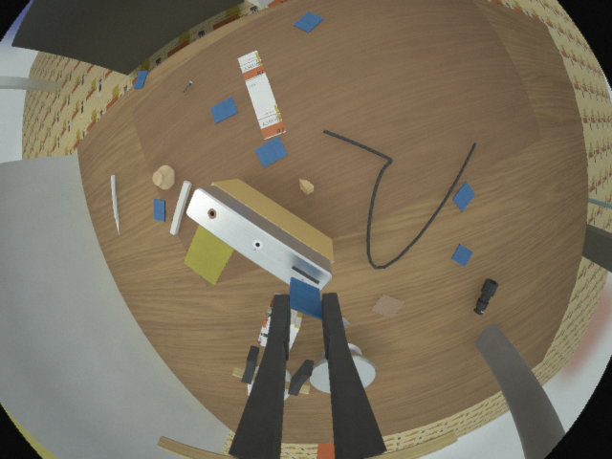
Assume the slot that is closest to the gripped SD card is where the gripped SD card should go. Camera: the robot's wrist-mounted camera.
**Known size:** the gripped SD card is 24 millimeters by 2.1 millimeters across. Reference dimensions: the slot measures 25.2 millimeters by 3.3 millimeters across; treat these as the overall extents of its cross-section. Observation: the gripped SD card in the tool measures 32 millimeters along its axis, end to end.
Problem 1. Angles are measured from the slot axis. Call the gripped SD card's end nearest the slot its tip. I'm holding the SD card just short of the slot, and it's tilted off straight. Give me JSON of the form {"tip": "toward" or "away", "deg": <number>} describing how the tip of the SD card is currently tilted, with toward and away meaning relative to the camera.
{"tip": "toward", "deg": 5}
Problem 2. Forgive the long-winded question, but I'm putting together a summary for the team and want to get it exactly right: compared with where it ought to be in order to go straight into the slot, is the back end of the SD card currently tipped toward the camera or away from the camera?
Away
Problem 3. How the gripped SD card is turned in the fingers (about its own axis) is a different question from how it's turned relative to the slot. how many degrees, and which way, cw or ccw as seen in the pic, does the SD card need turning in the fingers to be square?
31° ccw
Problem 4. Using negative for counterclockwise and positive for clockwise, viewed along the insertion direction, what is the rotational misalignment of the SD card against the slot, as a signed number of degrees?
-4°
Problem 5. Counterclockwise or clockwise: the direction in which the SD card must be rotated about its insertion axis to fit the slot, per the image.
clockwise
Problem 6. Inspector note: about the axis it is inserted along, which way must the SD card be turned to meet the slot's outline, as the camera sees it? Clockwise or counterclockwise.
clockwise
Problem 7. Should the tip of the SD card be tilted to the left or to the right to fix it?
The tip should be tilted to the right.
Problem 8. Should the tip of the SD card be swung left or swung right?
It should be swung right.
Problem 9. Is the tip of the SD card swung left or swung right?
It's swung left.
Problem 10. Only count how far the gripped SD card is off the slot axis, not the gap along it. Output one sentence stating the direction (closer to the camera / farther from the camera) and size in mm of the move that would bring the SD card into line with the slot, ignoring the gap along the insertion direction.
Move it 2 mm closer to the camera.
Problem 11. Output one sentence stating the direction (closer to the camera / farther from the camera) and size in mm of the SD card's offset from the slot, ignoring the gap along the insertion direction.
The SD card is 2 mm farther from the camera.
